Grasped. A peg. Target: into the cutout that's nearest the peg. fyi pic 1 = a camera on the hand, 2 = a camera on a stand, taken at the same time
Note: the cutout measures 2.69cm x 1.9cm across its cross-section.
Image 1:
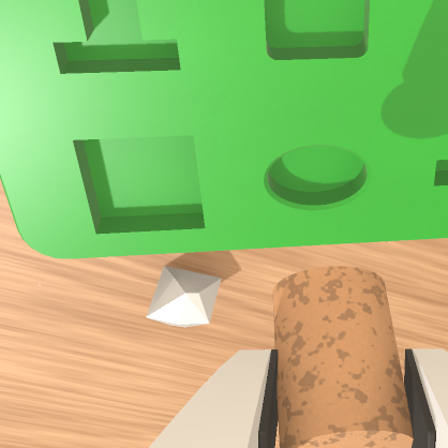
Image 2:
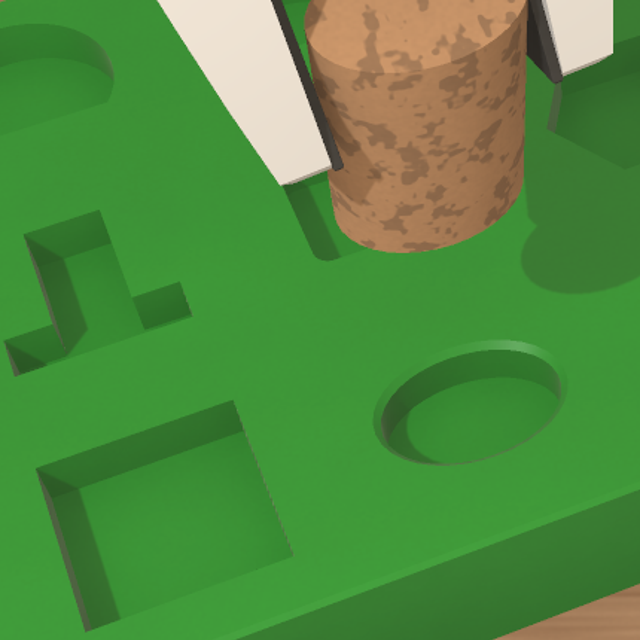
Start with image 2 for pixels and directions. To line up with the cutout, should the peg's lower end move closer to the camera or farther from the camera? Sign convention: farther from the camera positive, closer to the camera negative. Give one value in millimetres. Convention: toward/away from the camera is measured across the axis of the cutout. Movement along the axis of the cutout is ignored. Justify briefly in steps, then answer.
Image 2: leading end at (429,191), cutout at (470,401)
Image 1: leading end at (329,289), cutout at (318,178)
Let g be the gap along the axis, d the offset away from image 2's camera, and s the offset to the right in image 2
s ≈ -1.0 mm
In image 2 it looks 25.9 mm out along the axis: 0.61 g + 0.79 d = 25.9
In image 1 it looks 23.6 mm out along the axis: 0.55 g - 0.78 d + 0.29 s = 23.6
Solving: g = 42.9 mm, d = -0.4 mm
Answer: 0.4
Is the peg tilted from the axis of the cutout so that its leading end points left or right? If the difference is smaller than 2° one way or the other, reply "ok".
left
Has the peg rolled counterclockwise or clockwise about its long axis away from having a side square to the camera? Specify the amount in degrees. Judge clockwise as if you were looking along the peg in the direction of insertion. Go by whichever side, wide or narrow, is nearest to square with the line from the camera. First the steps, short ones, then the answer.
Across its leading end, its midline runs from (337,221) to (519,162)
Square to the camera, that would run from (332,196) to (525,186)
So it's rolled about 18° counterclockwise
Answer: 18° counterclockwise
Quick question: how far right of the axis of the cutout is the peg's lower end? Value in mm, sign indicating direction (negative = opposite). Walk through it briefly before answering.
Leading end at (429,191), cutout at (470,401)
Gap along the axis ≈ 42.8 mm
Pushed straight in, it lands at (464,405)
Its miss has a component of 7.3 px left
Scale that way ≈ 6.99 px/mm
Offset = 7.3 / 6.99 = 1.0 mm
Answer: -1.0
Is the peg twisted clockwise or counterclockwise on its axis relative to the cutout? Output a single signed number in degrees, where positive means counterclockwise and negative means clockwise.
0
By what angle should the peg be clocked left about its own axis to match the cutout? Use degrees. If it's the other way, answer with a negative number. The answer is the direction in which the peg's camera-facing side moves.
0
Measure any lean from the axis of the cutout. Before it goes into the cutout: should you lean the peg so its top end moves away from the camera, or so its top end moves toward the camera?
away
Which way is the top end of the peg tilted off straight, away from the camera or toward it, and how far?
Toward the camera, 12 degrees
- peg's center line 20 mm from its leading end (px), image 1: (339,375)
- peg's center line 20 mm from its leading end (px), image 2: (422,90)
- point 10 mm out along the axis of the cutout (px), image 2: (463,357)
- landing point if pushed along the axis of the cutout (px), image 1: (313,179)
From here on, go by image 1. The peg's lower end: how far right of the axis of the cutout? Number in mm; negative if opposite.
-1.1
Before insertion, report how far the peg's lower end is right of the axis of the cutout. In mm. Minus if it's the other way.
-1.1
